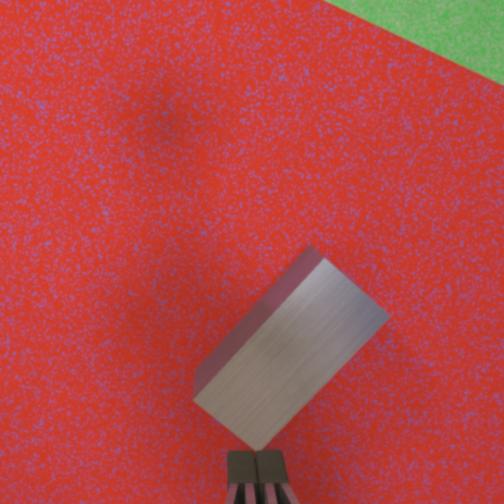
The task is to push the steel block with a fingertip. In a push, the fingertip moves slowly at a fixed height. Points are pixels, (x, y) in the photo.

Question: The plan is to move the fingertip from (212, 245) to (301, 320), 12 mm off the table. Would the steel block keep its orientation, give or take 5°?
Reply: No
